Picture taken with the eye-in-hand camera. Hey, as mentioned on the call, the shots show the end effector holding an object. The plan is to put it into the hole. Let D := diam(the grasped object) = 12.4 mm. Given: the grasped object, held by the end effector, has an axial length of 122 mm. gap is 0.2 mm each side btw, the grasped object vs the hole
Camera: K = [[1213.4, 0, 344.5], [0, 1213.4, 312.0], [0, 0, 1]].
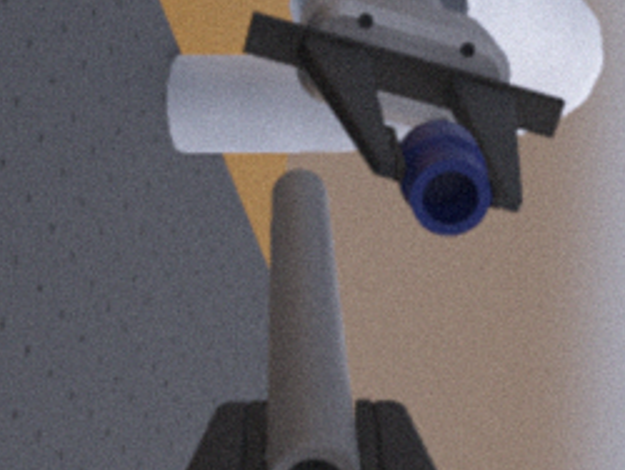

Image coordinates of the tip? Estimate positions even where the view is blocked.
(299, 196)
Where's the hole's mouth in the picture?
(450, 198)
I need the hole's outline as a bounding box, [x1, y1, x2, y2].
[422, 171, 478, 224]
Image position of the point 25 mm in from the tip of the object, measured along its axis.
(301, 234)
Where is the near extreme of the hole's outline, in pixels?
(446, 171)
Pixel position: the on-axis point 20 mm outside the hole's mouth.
(461, 227)
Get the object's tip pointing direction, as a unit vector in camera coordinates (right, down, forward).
[-0.05, -0.39, 0.92]
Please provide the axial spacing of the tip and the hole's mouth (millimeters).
4.7
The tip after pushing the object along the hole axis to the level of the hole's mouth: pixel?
(299, 189)
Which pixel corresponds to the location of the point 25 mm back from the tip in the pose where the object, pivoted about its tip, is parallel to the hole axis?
(299, 234)
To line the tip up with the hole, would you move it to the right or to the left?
right
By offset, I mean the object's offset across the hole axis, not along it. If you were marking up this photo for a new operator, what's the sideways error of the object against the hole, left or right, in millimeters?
Left, 32.9 mm
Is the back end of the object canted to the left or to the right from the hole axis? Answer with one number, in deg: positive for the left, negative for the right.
-1
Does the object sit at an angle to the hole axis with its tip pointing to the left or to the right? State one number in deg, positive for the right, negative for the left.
-1
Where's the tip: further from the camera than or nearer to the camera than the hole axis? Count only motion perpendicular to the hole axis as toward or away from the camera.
nearer
